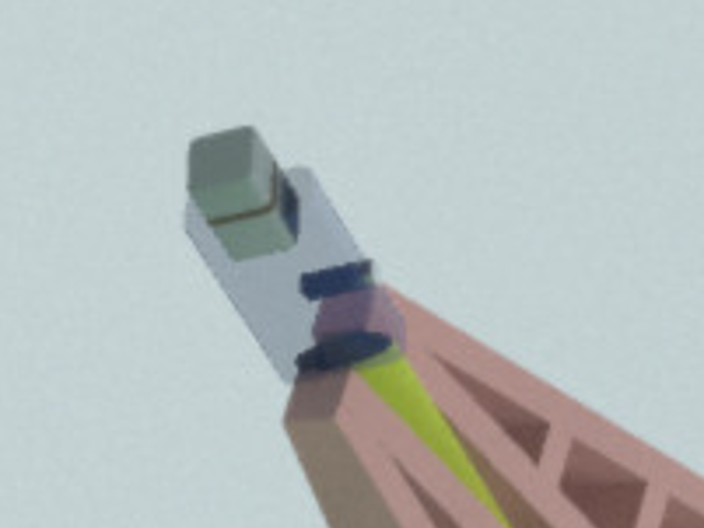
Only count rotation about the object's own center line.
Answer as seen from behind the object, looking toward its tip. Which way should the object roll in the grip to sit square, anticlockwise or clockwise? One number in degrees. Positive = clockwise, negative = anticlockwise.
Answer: -15.1

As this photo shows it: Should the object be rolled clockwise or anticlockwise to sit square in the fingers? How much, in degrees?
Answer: 15.1 degrees clockwise

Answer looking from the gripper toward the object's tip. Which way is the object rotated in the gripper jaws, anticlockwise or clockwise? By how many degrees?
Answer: 15.1 degrees clockwise
